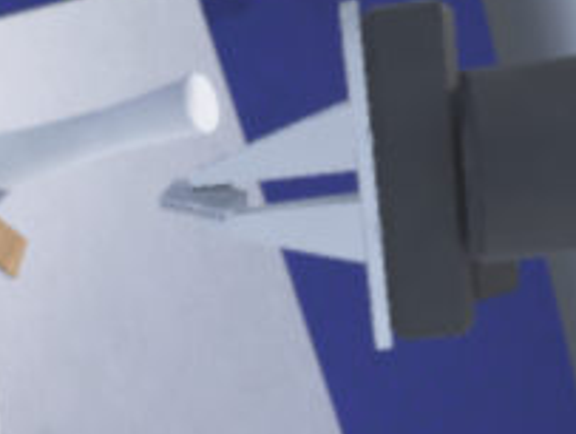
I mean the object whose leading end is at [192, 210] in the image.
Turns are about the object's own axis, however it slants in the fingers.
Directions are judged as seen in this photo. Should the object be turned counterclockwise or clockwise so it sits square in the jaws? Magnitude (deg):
14° counterclockwise

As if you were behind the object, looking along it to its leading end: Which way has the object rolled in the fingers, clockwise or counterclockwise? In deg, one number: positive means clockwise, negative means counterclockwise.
-14

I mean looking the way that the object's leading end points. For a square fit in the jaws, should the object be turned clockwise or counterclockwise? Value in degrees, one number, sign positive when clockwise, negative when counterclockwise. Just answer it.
+14

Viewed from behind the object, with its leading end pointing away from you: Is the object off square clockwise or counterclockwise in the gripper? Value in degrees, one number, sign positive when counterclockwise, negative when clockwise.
+14
